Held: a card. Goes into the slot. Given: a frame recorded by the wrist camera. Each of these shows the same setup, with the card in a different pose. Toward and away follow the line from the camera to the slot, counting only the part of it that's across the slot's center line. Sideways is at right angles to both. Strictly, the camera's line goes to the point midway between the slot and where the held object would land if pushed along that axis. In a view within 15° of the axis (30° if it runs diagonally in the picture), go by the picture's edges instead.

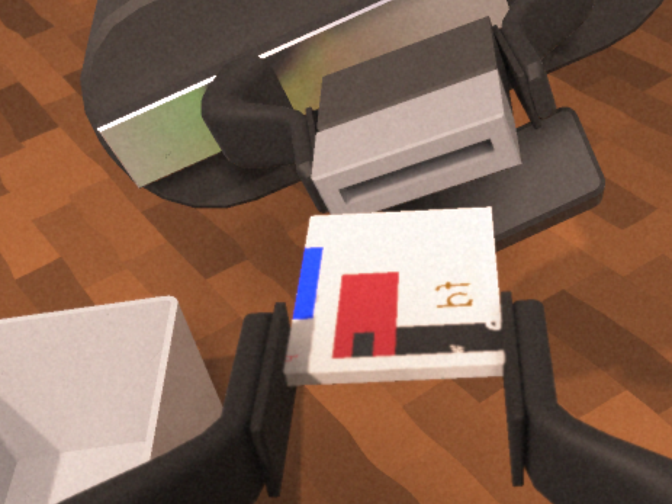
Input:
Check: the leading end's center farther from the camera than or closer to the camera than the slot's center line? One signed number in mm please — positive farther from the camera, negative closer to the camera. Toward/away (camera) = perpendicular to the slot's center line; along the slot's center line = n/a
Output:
-6.6
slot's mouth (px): (416, 172)
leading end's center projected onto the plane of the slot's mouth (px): (400, 134)

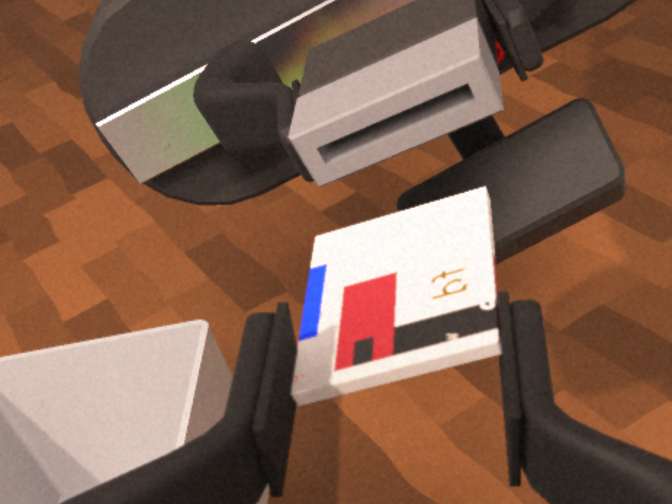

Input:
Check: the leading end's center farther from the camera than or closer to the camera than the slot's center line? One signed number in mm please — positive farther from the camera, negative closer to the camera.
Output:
2.2
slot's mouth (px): (395, 125)
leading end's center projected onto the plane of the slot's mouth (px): (405, 139)

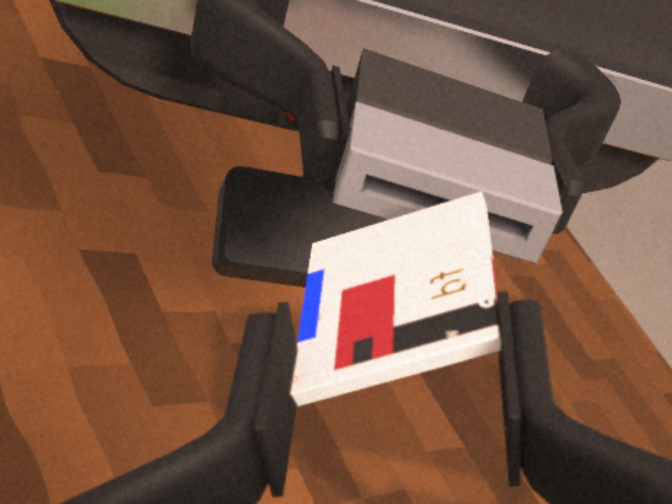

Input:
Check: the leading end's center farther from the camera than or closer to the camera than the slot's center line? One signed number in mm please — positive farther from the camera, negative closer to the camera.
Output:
-2.0
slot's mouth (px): (448, 209)
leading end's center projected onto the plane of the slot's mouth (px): (399, 196)

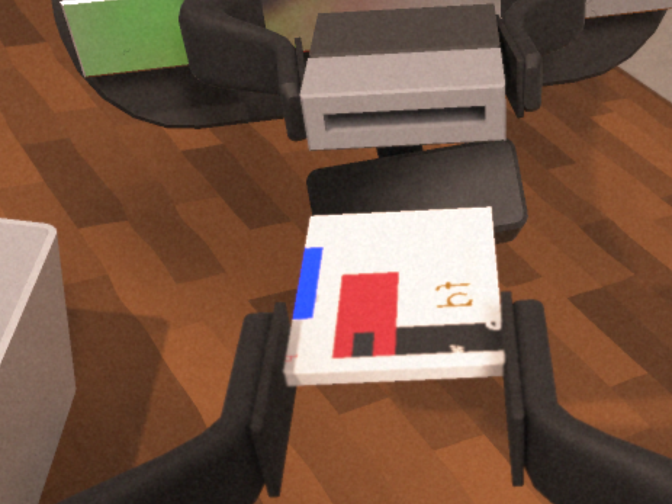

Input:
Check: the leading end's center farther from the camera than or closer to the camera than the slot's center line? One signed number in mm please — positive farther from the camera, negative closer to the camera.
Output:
0.4
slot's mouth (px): (404, 119)
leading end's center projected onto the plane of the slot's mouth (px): (405, 121)

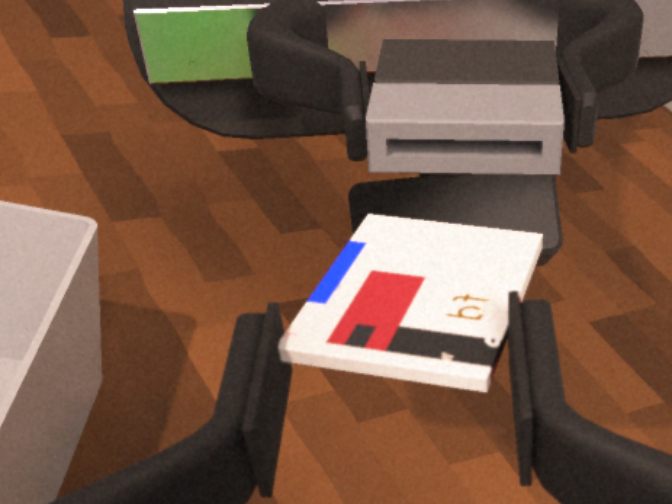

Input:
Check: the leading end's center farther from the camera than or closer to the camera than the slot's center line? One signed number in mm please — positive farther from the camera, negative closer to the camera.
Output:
-3.6
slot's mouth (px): (464, 148)
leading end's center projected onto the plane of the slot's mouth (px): (460, 127)

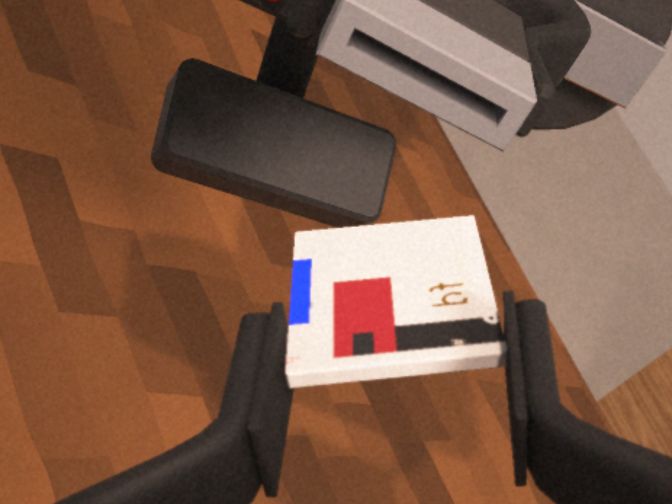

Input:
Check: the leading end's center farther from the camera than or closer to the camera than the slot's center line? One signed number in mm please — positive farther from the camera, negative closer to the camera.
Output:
11.4
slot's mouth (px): (428, 79)
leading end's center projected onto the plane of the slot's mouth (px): (390, 150)

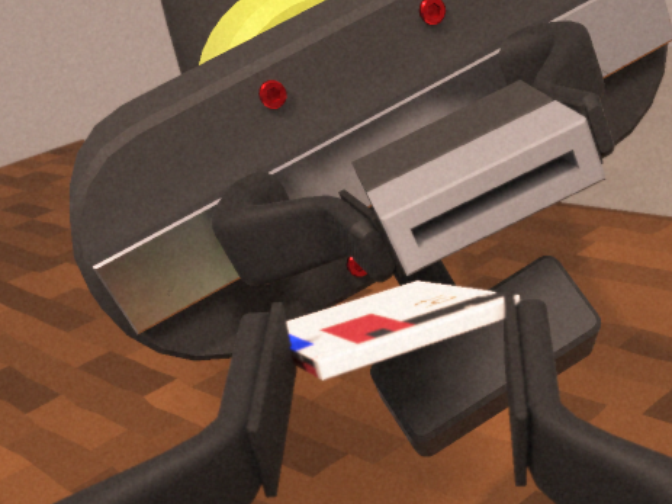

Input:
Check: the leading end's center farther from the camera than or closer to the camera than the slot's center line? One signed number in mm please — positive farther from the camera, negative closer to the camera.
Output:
1.8
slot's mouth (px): (495, 199)
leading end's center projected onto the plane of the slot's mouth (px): (337, 304)

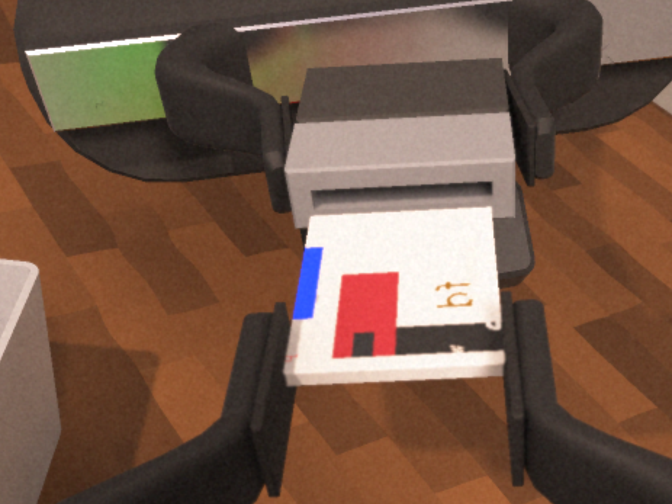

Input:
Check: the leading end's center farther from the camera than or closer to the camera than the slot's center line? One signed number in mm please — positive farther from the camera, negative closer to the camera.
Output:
0.0
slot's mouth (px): (402, 195)
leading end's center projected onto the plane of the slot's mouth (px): (402, 195)
